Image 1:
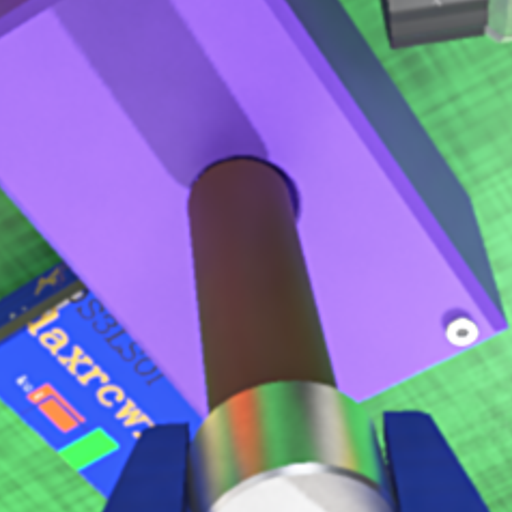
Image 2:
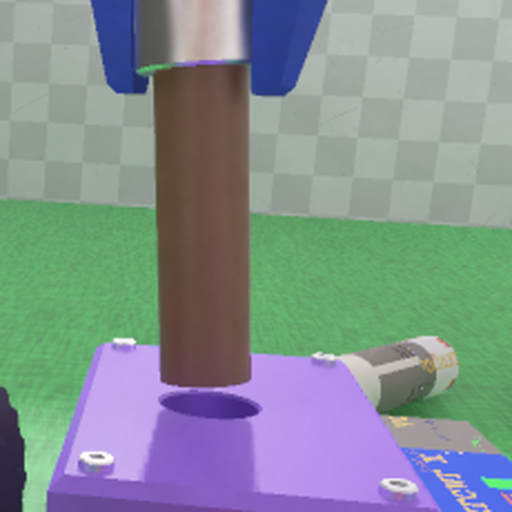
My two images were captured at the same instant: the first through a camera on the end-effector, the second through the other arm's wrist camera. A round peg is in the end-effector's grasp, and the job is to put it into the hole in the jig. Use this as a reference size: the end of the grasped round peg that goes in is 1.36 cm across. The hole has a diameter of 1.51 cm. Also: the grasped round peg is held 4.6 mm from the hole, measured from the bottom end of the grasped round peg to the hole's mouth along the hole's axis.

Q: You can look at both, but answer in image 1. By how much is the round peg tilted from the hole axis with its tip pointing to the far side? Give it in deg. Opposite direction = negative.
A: 0.6

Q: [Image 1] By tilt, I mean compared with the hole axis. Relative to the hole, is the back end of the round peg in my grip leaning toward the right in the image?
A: Yes

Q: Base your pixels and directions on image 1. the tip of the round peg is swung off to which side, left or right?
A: left

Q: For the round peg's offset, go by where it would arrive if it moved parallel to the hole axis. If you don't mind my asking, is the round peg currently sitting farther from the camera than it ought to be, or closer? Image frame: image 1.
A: closer
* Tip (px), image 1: (238, 204)
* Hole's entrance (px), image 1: (244, 205)
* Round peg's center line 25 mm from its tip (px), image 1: (259, 323)
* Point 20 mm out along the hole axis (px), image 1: (241, 295)
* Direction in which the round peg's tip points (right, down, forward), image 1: [-0.13, -0.42, 0.90]
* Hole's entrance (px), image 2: (209, 403)
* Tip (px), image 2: (205, 379)
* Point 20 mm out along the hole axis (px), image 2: (221, 276)
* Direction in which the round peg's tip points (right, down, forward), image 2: [0.05, 0.98, 0.18]
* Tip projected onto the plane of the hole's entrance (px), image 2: (202, 408)
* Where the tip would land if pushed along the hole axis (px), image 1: (239, 185)

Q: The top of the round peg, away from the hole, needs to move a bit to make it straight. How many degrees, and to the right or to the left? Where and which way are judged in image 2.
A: 6.0° to the right

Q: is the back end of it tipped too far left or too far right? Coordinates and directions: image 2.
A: left

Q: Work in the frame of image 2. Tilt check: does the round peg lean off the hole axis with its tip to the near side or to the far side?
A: Near side

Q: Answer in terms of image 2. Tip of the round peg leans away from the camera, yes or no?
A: No
